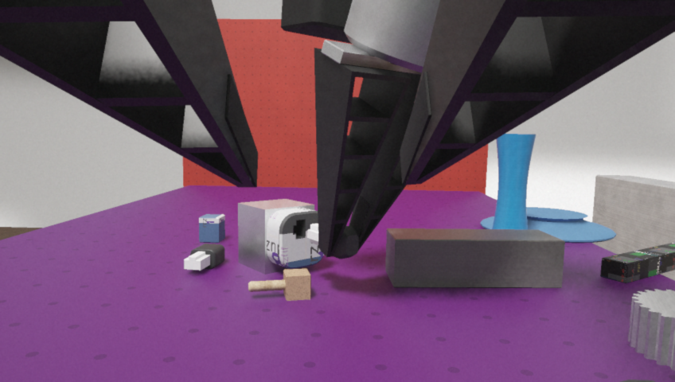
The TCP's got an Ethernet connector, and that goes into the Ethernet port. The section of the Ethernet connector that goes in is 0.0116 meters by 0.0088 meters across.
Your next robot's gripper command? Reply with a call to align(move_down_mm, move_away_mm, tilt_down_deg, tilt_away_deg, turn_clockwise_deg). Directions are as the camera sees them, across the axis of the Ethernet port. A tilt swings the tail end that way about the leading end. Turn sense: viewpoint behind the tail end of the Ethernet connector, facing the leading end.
align(0.0, 0.0, -2, 2, 0)
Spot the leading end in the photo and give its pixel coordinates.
(314, 232)
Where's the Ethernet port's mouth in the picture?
(300, 229)
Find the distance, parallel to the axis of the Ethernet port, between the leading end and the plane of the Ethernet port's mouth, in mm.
14.9 mm
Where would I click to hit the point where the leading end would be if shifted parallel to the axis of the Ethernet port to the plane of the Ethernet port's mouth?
(300, 229)
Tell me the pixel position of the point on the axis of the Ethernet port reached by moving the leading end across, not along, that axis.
(314, 232)
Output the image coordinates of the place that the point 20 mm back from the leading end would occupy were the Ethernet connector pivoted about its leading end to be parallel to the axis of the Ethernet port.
(334, 238)
